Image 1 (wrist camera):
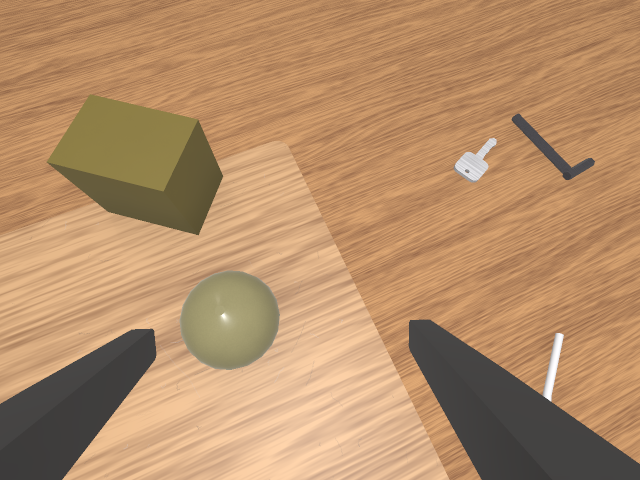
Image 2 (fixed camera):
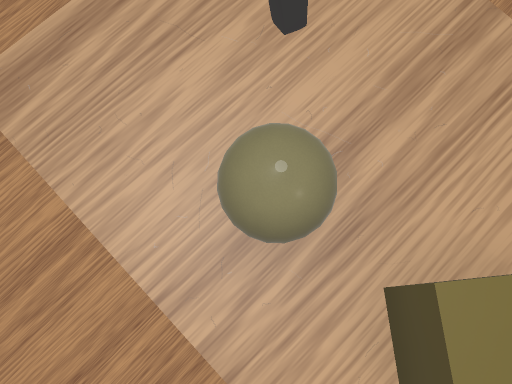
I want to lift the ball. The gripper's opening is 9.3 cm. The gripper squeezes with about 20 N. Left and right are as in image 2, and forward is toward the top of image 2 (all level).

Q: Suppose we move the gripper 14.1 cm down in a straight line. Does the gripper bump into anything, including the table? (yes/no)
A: yes
